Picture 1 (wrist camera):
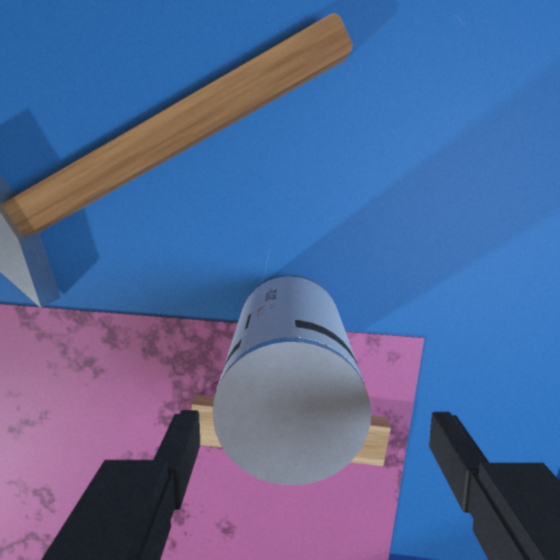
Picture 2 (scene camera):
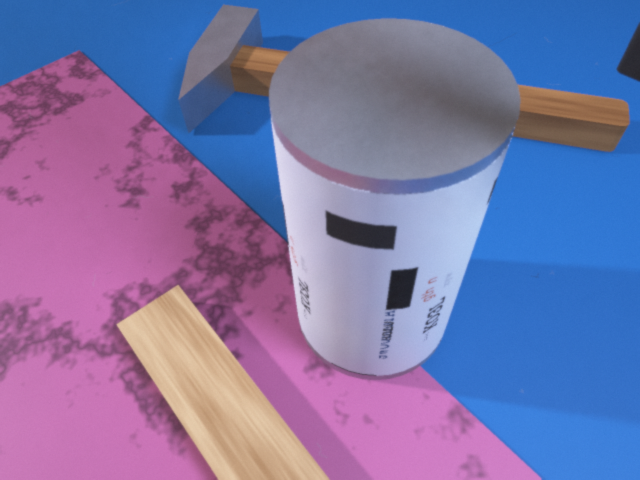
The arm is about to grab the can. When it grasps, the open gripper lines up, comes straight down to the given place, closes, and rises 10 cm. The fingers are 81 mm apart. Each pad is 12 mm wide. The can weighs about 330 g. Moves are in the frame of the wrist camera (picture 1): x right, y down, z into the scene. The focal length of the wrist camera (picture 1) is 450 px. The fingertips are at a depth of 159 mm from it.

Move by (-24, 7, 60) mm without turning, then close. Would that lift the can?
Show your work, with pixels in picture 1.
Open fingertips: (172, 402) and (339, 403)
Their height above the table: 92 mm
Way in: a finger hits the can at (362, 424).
Answer: No

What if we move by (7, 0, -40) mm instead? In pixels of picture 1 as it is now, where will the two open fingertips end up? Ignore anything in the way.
(199, 477) and (506, 479)

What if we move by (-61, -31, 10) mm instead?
(41, 335) and (256, 336)
